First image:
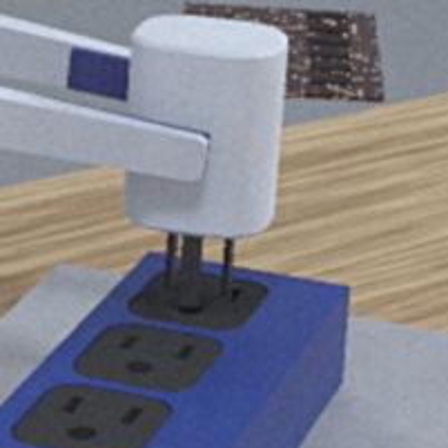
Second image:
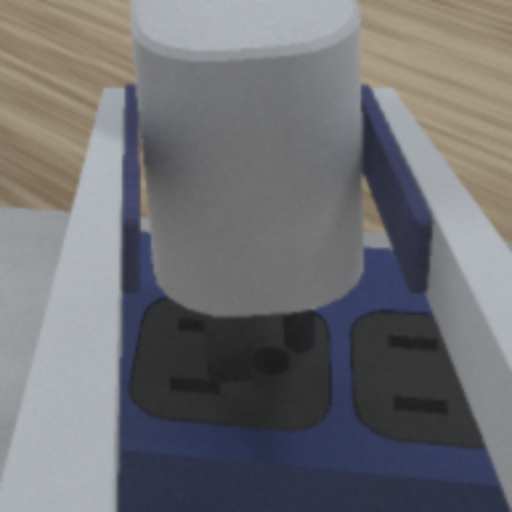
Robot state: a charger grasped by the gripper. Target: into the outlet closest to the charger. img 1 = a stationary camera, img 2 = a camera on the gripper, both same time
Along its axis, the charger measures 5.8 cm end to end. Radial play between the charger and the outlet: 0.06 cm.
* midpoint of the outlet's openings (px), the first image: (198, 299)
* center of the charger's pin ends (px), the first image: (193, 296)
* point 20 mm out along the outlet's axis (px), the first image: (202, 214)
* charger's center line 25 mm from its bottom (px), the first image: (200, 186)
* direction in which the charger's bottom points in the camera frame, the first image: [-0.07, 0.88, 0.46]
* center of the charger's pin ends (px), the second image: (260, 347)
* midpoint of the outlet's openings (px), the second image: (232, 357)
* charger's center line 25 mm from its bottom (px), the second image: (252, 206)
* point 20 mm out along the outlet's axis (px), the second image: (234, 248)
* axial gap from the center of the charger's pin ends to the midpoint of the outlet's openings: 2.4 mm
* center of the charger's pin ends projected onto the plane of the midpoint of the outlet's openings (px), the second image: (260, 359)
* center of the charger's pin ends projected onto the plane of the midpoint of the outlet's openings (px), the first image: (192, 306)

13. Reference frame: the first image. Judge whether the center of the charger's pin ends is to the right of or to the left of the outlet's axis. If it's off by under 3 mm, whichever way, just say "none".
none

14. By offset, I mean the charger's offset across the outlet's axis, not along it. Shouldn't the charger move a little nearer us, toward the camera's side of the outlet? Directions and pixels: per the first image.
No

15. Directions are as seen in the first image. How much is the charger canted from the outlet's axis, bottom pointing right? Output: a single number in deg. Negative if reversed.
-1

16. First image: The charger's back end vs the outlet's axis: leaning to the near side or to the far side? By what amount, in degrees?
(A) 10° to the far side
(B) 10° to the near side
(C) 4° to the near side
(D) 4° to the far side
D

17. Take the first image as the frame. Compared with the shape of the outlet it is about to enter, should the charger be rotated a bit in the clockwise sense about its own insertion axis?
Yes

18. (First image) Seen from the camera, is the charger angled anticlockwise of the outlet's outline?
Yes

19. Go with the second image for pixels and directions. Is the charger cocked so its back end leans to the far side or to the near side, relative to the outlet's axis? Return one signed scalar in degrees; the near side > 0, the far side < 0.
0
